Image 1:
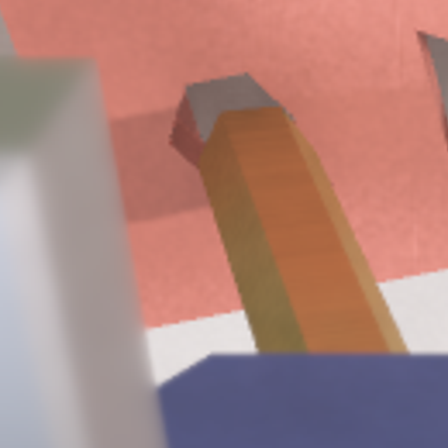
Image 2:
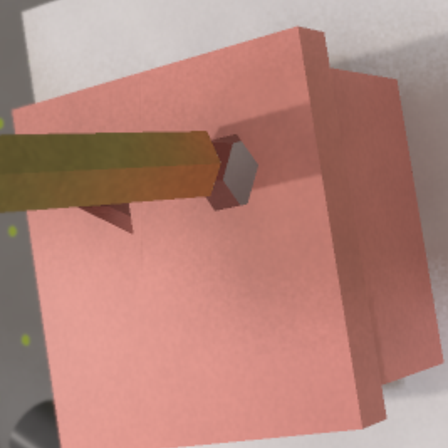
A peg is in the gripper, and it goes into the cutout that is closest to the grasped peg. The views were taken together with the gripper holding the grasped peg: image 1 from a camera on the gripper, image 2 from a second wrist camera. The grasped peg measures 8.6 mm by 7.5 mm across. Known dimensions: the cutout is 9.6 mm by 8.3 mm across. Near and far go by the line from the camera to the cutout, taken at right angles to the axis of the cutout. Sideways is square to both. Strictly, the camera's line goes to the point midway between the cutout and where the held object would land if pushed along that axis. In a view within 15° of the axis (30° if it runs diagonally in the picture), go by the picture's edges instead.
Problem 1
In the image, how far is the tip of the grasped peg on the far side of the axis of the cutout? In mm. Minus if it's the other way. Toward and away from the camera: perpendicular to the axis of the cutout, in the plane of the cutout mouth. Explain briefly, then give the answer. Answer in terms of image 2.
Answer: Image 2: tip at (200, 163), cutout at (225, 172)
Image 1: tip at (256, 155), cutout at (232, 131)
Let g be the gap along the axis, d the offset away from image 2's camera, and s the offset downward in image 2
s ≈ -1.0 mm
In image 2 it looks 2.9 mm out along the axis: 0.62 g + 0.78 d = 2.9
In image 1 it looks 2.1 mm across the axis (right is positive): 0.94 d - 0.34 s = 2.1
Solving: g = 2.3 mm, d = 1.9 mm
So: +1.9

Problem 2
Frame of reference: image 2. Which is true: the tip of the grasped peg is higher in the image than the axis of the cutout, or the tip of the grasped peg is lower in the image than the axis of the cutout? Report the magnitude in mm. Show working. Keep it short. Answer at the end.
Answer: Tip at (200, 163), cutout at (225, 172)
Gap along the axis ≈ 2.3 mm
Pushed straight in, it lands at (213, 164)
Its miss has a component of 8.6 px toward the top of the picture
Scale that way ≈ 8.54 px/mm
Offset = 8.6 / 8.54 = 1.0 mm
So: 1.0 mm higher

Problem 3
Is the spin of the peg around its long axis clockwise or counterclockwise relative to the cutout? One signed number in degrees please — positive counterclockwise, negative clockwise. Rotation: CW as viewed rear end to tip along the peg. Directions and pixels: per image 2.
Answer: -10

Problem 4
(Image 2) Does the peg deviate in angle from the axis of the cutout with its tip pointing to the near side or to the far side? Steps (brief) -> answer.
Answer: If it were straight, the peg would be seen about 40° from end-on
It's seen about 52° from end-on
Its rear end leans 52 - 40 = 12° to the far side, so its tip points to the near side
So: Near side

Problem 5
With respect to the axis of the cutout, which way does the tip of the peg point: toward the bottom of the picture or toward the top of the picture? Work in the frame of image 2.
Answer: Up

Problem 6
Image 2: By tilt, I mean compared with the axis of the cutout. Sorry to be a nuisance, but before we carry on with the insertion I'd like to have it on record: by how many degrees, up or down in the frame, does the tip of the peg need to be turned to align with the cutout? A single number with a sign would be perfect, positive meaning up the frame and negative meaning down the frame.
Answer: -3°
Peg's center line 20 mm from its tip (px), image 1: (293, 250)
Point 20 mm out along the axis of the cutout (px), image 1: (202, 241)
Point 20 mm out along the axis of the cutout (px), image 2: (96, 172)
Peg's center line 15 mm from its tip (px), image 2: (82, 169)
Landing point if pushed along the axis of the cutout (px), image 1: (259, 143)

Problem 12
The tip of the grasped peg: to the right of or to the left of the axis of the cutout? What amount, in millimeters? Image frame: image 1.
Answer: 2.0 mm right

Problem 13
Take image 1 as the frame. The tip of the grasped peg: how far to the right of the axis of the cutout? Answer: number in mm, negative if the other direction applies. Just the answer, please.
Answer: +2.0
